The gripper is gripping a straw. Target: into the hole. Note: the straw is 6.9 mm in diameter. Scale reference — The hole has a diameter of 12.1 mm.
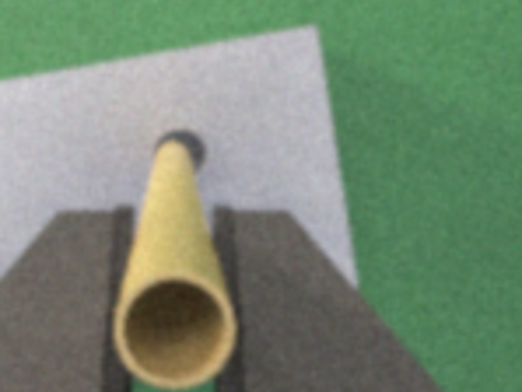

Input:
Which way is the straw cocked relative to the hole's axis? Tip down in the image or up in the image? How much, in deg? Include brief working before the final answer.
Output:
Tip at (172, 157)
50 mm back along its center line: (172, 179)
If it were straight, that would be at (174, 187)
The difference has a component of 8.5 px up in the image
At about 6.1 px/mm, that's 8.5 / 6.1 = 1.4 mm
Its tail end leans asin(1.4 / 50) = 2° that way, so its tip points down in the image
So: Down, 2 degrees
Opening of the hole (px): (180, 155)
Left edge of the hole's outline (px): (154, 155)
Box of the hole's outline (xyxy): [154, 128, 206, 180]
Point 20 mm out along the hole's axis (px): (181, 164)
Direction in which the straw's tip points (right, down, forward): [0.00, -0.08, 1.00]
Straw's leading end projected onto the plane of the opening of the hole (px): (172, 153)
